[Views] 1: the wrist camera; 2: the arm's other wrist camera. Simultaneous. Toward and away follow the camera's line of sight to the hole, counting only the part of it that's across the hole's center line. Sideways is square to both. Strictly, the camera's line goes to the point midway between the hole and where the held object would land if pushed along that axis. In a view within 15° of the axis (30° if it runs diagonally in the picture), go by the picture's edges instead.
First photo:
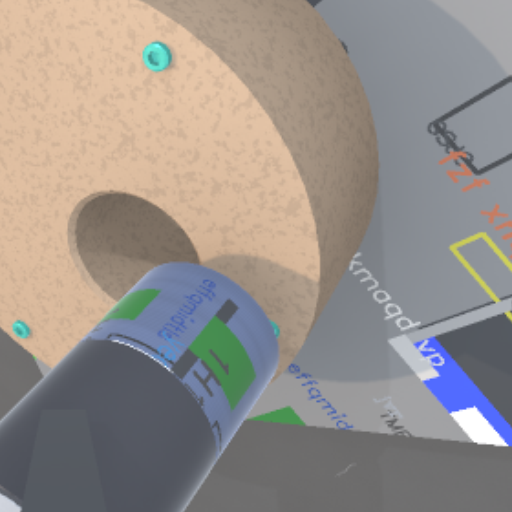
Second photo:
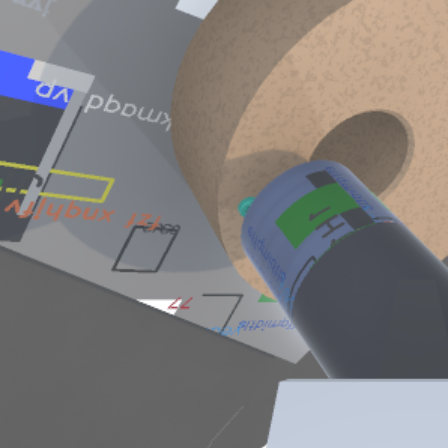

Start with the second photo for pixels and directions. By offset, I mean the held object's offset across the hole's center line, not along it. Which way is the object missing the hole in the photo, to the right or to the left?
It's missing it to the left.
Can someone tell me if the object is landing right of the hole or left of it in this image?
It's landing left of it.
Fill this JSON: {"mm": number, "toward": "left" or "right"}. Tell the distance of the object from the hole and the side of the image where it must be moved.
{"mm": 20, "toward": "right"}
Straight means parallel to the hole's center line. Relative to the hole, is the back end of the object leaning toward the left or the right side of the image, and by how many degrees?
Toward the right side, 2.1 degrees
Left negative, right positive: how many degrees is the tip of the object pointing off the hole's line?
-2.1°
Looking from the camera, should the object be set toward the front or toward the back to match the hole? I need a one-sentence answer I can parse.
It should be set toward the back.
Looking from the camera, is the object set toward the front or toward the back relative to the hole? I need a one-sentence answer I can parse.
It is set toward the front.
